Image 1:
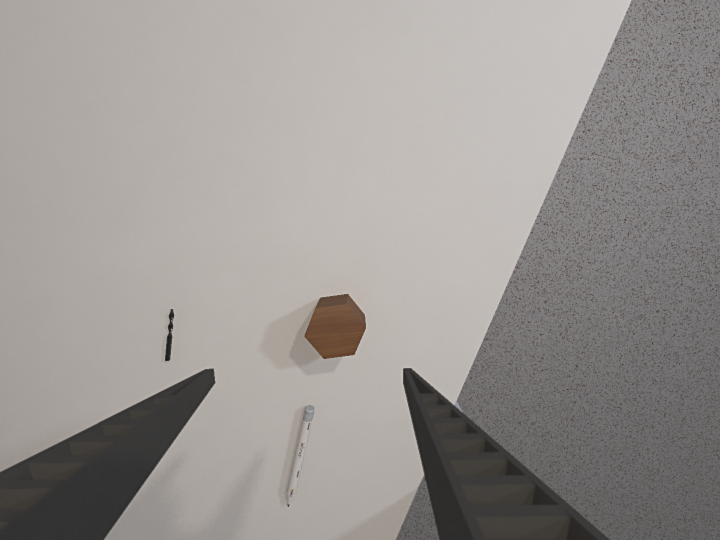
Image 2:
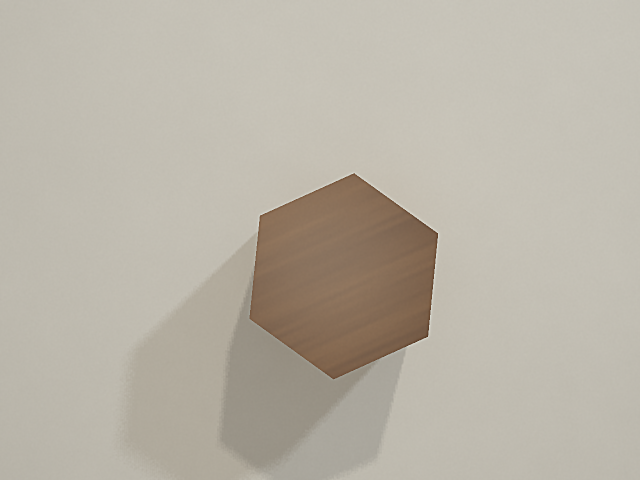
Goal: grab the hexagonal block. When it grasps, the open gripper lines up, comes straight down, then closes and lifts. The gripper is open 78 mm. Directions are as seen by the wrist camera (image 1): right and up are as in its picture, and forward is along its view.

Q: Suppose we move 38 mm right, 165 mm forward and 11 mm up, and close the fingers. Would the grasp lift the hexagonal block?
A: No.

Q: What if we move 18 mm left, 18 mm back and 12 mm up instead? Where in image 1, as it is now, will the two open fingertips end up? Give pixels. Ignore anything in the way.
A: [134, 360] and [359, 359]

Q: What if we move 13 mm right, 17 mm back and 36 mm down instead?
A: [226, 496] and [447, 494]

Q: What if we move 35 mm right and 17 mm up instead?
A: [298, 334] and [486, 333]

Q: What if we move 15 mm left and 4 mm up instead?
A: [179, 365] and [367, 364]
